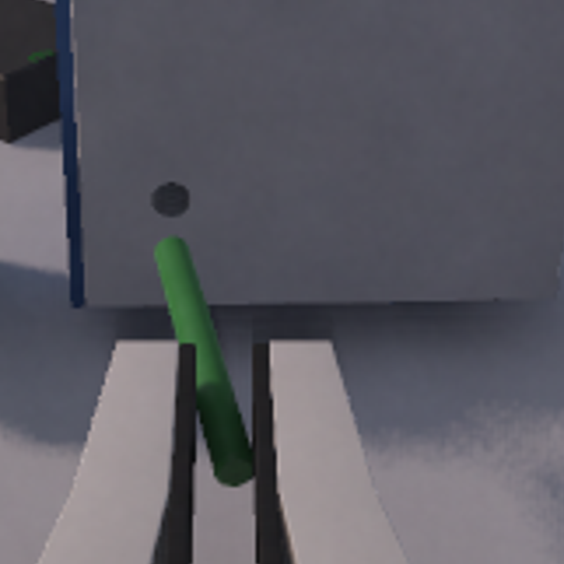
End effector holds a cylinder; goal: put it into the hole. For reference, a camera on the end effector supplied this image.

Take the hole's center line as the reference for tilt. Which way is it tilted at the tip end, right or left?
left

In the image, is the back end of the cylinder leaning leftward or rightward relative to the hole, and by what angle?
Rightward, 8°
